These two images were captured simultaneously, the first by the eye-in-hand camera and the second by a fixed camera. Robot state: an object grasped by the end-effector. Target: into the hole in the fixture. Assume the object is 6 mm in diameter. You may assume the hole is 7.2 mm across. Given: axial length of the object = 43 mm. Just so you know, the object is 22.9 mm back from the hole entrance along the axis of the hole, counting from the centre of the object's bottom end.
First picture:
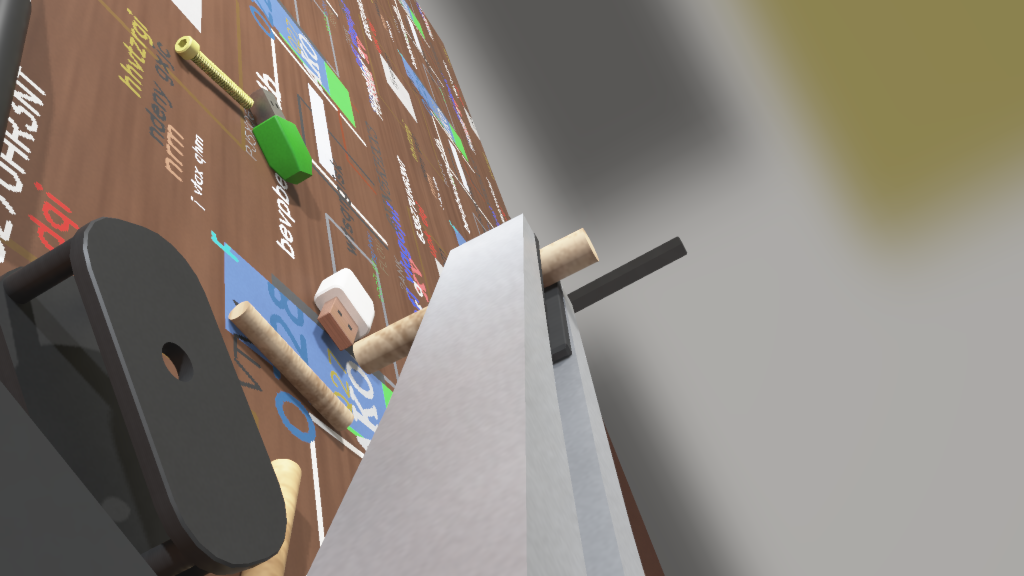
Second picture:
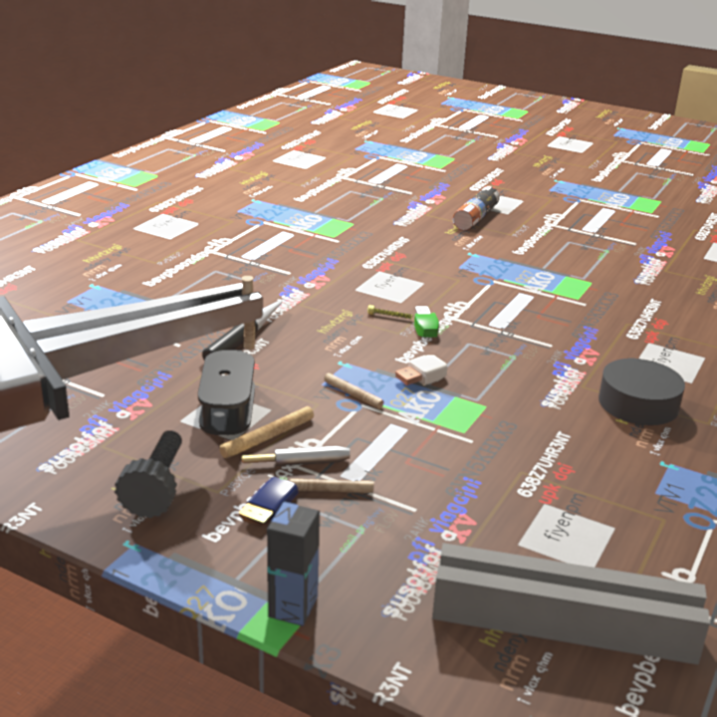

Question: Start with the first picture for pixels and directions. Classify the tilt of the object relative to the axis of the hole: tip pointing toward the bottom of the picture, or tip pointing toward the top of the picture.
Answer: up

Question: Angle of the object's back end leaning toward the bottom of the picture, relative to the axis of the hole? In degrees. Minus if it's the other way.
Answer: 1.6

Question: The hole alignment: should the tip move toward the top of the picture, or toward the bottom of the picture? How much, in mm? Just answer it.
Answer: up, 14.2 mm

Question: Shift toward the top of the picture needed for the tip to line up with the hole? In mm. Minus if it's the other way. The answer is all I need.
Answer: 14.2

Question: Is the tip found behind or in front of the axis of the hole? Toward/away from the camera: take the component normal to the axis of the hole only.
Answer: behind

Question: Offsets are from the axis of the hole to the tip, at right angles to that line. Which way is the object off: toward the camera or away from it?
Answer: Away from the camera, 11.9 mm.

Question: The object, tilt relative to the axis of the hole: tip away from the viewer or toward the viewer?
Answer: away

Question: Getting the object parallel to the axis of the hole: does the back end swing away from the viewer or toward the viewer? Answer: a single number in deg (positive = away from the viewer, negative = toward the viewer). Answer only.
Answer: 1.5
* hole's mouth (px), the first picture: x=177, y=361
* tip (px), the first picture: x=362, y=358
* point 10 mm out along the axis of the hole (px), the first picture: x=228, y=333
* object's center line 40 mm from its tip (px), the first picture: x=572, y=253
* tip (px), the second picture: x=250, y=347
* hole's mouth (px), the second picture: x=224, y=372
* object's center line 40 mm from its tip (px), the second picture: x=247, y=283
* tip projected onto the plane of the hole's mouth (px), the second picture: x=250, y=382
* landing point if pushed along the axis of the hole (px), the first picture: x=252, y=417
